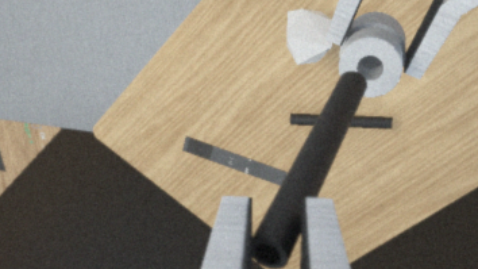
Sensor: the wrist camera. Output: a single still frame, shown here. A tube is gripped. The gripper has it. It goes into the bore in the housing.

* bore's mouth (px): (370, 68)
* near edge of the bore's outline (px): (372, 55)
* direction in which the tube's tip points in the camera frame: [0.37, -0.50, 0.78]
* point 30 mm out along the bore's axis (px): (365, 93)
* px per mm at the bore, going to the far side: 2.5
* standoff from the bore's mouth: 2.6 cm
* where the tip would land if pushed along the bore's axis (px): (358, 62)

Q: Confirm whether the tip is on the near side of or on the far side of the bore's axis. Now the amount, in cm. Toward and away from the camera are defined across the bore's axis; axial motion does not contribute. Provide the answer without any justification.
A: near side, 0.1 cm

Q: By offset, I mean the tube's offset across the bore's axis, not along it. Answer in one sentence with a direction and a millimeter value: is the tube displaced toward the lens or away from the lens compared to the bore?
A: It is displaced 1 mm toward the lens.

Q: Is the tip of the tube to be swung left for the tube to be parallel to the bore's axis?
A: yes

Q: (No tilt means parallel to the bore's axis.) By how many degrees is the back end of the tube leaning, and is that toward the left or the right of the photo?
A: 7°, toward the left.

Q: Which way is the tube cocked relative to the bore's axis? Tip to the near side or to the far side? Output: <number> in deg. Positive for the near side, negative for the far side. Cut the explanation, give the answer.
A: 12

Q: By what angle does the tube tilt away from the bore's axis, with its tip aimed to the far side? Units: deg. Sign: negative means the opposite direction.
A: -12
